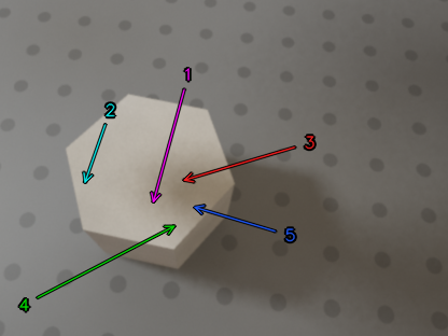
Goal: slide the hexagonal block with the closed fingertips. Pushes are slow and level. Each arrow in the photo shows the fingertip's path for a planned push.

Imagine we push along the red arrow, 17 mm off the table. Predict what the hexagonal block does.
It slides along with almost no turn.

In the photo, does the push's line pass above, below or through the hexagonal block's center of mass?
Through it

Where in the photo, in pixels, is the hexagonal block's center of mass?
(154, 184)

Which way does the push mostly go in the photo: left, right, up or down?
left
